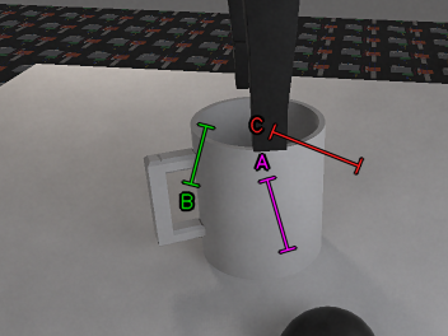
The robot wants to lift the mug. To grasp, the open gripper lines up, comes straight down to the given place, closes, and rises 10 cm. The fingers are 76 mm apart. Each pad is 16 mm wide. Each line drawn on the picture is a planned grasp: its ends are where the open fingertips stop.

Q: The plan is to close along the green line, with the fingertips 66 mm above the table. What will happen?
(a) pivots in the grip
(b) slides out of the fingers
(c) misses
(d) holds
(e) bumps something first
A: d
